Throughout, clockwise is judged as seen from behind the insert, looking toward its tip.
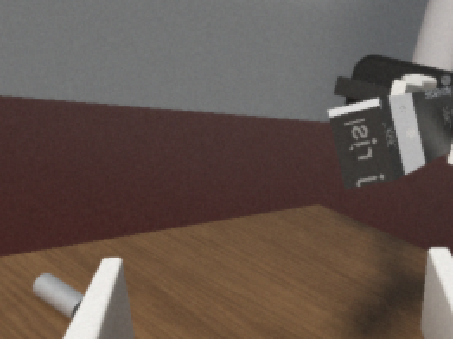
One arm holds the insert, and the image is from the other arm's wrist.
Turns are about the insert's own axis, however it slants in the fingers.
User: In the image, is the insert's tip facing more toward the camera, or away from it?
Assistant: Toward
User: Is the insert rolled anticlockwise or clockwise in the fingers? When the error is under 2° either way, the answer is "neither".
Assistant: Clockwise
